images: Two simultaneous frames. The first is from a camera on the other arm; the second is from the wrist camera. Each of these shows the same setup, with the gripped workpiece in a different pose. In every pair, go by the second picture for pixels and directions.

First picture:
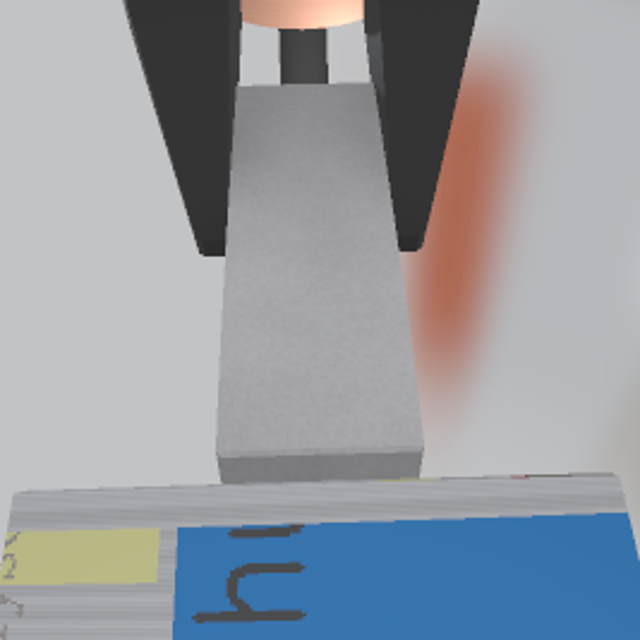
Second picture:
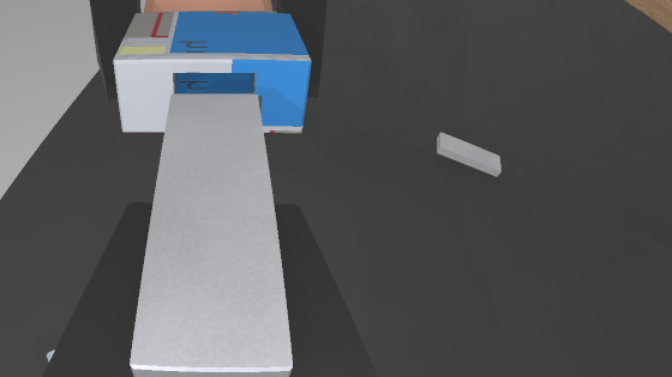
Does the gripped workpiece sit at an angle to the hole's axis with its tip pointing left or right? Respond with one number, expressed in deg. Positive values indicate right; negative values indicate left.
0
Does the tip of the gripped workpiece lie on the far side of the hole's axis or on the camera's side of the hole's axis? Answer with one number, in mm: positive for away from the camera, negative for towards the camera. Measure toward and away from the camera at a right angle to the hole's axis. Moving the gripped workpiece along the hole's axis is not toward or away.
0.0
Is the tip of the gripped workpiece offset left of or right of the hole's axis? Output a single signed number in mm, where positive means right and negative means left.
0.0
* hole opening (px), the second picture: (214, 88)

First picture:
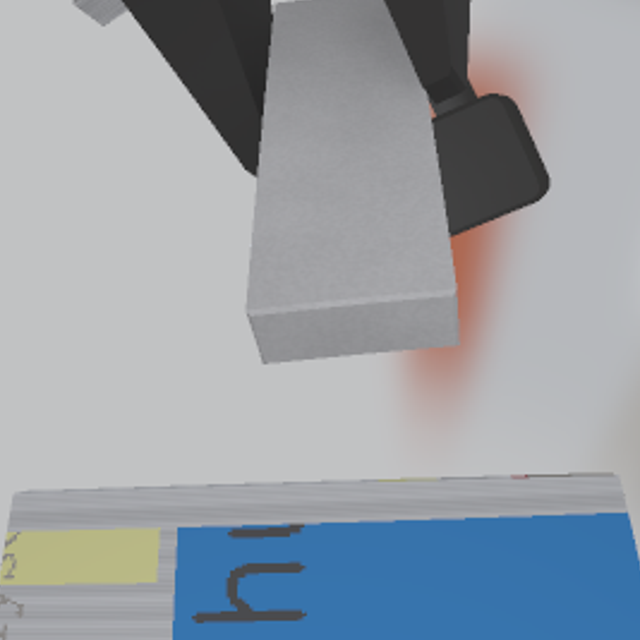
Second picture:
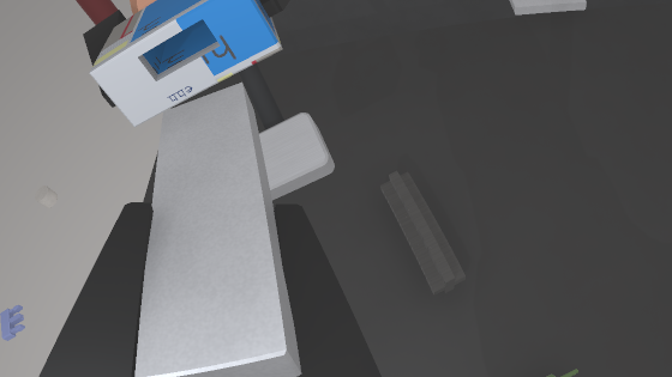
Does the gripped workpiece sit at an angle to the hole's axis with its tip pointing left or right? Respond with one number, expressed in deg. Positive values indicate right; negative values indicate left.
-2
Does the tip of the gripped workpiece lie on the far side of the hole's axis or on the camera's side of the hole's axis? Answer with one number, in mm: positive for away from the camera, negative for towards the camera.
7.2
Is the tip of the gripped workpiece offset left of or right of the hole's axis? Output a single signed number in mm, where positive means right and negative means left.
11.7
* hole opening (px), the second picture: (178, 51)
